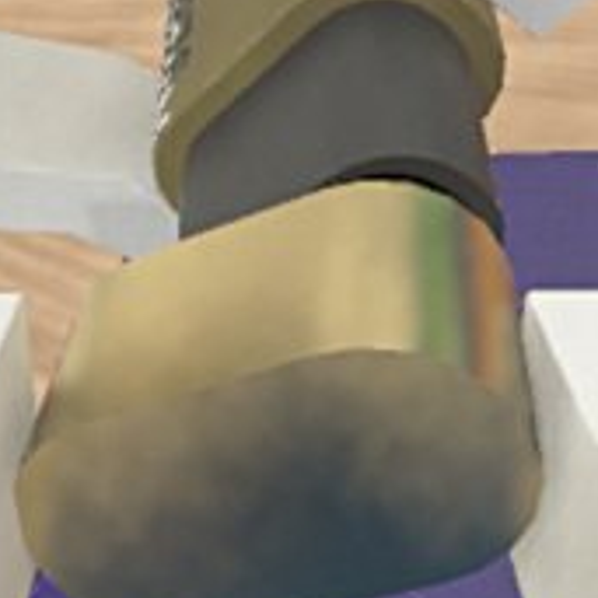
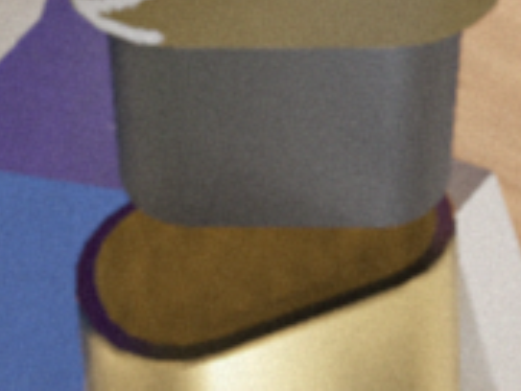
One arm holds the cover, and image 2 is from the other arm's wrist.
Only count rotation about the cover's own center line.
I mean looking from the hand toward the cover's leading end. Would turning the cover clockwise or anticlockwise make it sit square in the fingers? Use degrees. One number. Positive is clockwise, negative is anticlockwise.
+25
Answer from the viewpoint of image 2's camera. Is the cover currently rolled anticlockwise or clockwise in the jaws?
clockwise
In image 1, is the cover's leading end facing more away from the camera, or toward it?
away
